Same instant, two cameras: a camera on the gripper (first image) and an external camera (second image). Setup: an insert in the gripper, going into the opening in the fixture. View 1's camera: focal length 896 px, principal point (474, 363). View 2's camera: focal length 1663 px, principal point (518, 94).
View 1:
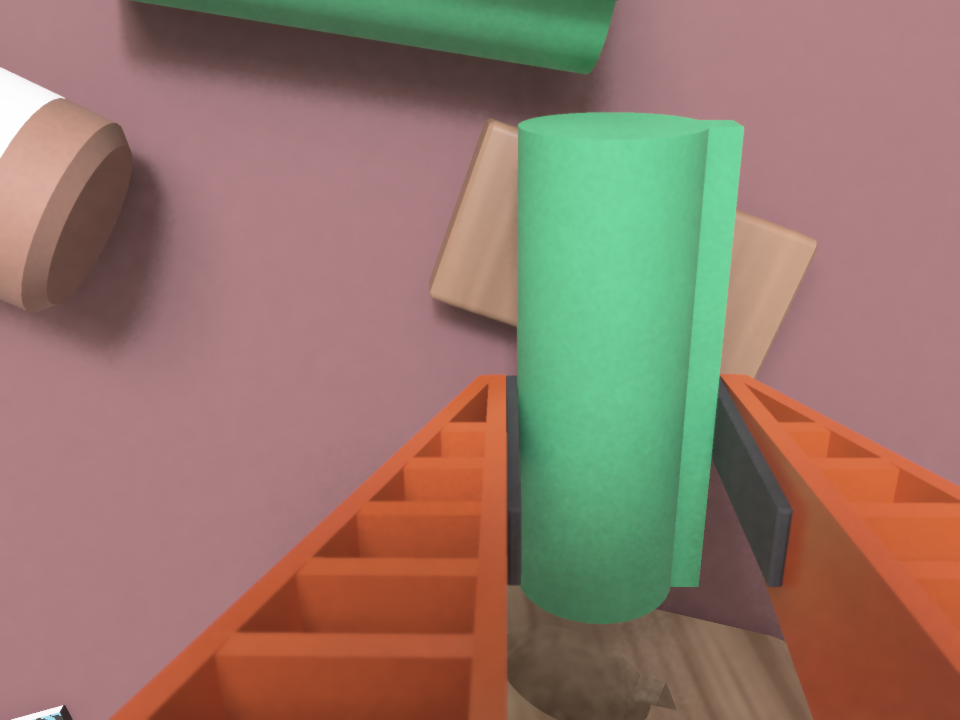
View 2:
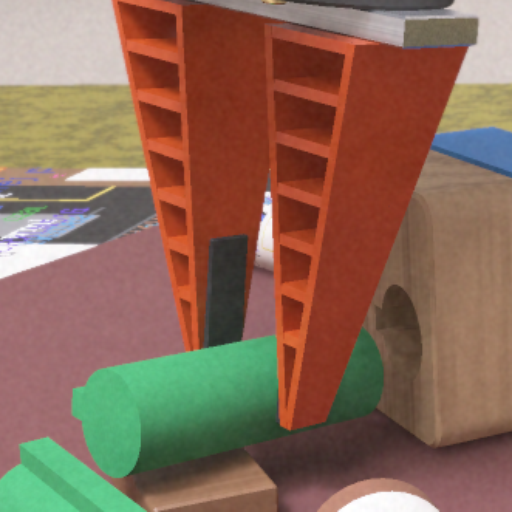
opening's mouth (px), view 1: (574, 674)
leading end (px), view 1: (592, 573)
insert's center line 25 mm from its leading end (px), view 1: (599, 414)
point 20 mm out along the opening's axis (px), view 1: (621, 550)
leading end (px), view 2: (352, 369)
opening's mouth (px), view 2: (401, 332)
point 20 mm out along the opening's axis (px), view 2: (318, 348)
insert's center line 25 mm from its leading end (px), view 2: (261, 389)
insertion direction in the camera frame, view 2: [0.88, -0.10, 0.46]
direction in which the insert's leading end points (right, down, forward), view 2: [0.70, -0.05, 0.72]
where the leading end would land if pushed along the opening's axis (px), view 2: (403, 359)
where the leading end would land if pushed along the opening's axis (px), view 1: (565, 647)
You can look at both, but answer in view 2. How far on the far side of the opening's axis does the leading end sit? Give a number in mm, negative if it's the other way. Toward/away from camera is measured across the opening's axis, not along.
+2
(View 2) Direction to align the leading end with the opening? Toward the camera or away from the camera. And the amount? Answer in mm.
2 mm toward
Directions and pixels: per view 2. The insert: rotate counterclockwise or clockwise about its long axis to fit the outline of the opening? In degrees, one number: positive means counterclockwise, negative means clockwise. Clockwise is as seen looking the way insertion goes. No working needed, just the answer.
+4
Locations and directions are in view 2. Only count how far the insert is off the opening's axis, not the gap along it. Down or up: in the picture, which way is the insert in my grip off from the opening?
down
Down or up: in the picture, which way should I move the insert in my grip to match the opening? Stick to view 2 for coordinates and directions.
up
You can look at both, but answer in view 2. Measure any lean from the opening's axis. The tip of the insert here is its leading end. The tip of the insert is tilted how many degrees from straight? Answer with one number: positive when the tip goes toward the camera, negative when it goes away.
-18°
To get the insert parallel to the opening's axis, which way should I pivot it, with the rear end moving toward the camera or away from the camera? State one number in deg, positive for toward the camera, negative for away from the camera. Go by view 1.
-11
